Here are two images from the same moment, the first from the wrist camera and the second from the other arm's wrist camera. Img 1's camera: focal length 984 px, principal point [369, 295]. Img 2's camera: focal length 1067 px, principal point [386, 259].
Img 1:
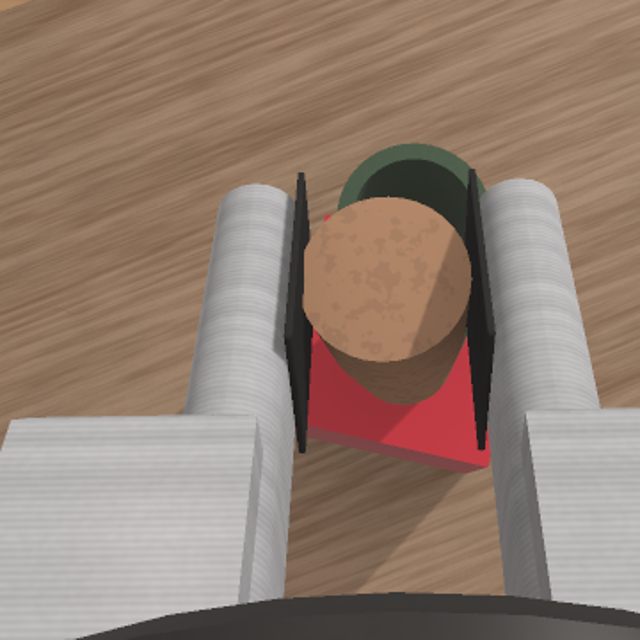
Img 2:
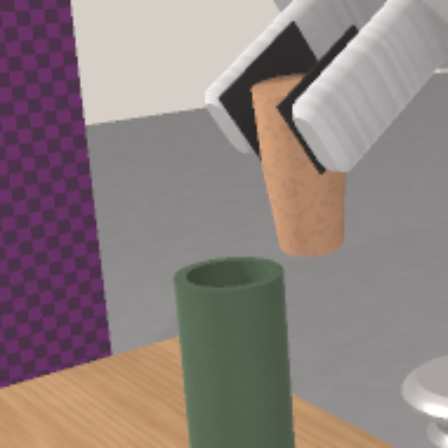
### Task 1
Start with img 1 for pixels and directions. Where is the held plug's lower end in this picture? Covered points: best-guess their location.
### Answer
[403, 356]
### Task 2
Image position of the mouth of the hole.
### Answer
[413, 216]
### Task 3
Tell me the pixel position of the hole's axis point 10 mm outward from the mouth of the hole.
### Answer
[415, 193]
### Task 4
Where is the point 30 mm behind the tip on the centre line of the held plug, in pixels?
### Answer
[385, 282]
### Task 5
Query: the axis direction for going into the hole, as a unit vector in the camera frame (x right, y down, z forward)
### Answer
[0.02, 0.20, 0.98]
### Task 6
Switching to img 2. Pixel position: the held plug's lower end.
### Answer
[311, 243]
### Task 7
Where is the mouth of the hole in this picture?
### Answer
[229, 273]
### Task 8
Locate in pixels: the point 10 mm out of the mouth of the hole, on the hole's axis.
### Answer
[224, 221]
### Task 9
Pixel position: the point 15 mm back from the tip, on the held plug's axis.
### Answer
[304, 171]
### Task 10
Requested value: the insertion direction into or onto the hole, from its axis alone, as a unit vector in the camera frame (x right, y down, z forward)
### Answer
[0.03, 0.95, 0.30]
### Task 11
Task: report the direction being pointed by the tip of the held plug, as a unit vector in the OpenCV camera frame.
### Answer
[0.06, 0.91, 0.41]
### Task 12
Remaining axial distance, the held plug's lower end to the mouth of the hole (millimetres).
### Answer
1.8 mm
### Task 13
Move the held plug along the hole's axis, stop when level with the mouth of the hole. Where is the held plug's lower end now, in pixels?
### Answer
[312, 252]
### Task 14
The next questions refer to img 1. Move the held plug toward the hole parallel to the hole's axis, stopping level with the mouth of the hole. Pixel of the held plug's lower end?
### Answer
[403, 358]
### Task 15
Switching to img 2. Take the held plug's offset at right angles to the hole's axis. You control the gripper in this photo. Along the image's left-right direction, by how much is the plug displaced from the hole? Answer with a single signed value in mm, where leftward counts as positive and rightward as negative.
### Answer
-16.1 mm
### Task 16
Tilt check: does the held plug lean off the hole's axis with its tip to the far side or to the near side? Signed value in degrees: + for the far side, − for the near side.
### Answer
7
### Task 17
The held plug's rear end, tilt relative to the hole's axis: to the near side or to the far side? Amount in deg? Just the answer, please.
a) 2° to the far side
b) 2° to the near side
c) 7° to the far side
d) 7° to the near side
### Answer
d
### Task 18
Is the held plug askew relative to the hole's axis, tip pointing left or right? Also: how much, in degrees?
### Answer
Right, 2°
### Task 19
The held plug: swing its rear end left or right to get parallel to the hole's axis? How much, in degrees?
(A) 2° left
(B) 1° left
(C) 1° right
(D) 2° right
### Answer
D
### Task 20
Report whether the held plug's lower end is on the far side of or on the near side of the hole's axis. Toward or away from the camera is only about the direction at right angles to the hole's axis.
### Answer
Far side
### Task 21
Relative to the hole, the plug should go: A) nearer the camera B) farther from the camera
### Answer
A
